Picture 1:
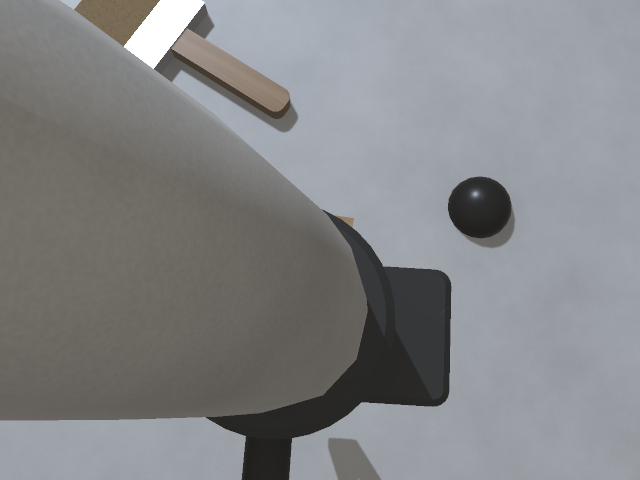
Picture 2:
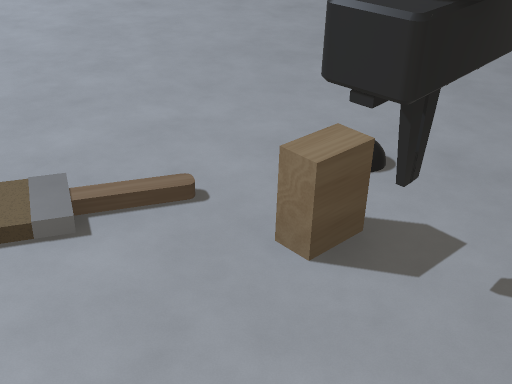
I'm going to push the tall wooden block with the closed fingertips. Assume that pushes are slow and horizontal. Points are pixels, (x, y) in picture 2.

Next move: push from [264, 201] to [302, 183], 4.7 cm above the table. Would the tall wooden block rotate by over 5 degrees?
No.
